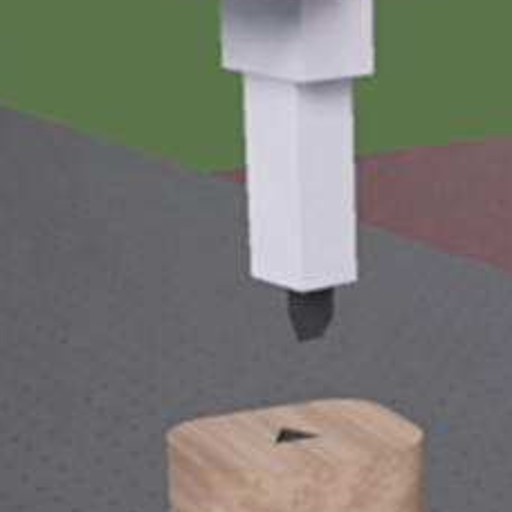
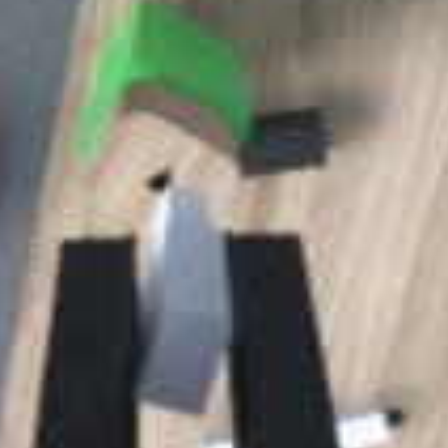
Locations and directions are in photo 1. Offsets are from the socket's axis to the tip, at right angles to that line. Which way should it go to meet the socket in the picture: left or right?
Left

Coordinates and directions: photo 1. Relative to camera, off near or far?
Far
